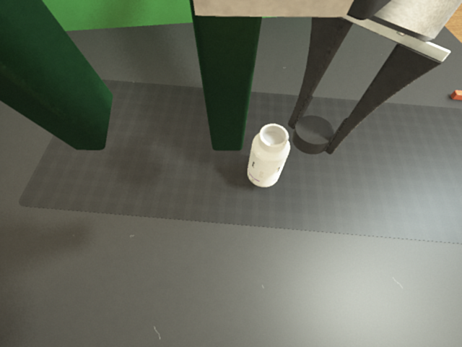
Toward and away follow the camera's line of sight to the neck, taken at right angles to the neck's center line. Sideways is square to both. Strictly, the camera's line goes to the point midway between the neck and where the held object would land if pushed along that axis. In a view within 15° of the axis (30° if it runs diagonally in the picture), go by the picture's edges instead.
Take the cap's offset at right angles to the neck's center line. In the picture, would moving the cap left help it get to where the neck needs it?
Yes
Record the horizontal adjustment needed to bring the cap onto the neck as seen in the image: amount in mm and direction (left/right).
31.8 mm left
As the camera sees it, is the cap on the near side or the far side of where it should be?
the near side
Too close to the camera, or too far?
Too close.
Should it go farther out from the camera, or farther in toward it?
Farther out from the camera, 3.2 mm.
